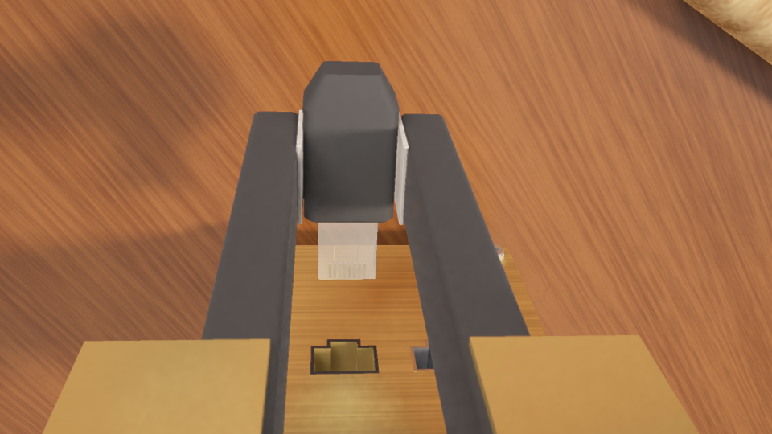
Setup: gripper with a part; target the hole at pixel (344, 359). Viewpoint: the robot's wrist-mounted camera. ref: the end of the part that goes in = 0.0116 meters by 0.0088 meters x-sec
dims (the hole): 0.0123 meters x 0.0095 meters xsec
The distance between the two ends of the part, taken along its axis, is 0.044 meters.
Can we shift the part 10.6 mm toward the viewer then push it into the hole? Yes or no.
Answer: Yes. It's already straight, so go ahead.

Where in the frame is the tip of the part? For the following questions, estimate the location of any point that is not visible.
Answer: (346, 271)

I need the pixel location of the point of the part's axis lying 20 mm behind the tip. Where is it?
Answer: (348, 185)

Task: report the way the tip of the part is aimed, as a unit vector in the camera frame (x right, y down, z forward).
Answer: [-0.05, 0.88, 0.48]

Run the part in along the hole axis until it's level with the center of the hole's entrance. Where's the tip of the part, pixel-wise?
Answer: (345, 327)

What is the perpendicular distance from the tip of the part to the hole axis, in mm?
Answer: 10.6
